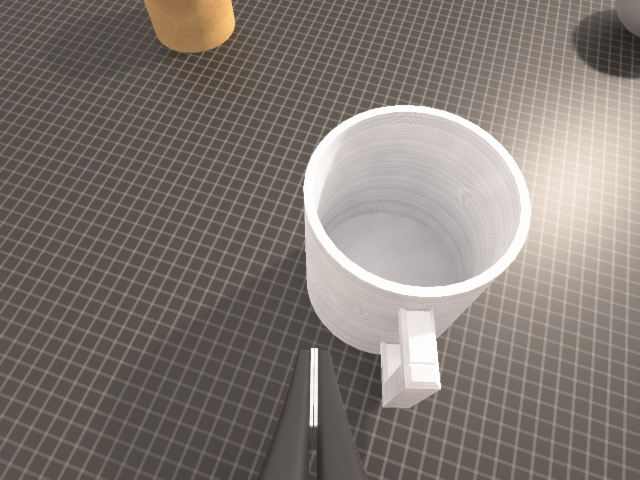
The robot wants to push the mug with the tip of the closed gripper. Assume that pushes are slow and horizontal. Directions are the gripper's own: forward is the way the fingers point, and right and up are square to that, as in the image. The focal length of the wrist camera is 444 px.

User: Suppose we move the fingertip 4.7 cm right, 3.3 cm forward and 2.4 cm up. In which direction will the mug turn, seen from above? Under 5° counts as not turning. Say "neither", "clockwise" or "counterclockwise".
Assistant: counterclockwise

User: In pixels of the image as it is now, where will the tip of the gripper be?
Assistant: (441, 249)

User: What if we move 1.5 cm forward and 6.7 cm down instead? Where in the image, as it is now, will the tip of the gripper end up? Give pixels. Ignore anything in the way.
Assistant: (313, 453)

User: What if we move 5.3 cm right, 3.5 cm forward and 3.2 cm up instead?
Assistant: (459, 228)

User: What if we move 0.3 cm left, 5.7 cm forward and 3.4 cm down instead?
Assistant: (308, 330)

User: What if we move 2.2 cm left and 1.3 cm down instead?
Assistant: (248, 386)

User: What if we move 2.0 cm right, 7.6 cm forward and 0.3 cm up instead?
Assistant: (356, 244)

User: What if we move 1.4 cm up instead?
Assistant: (314, 324)
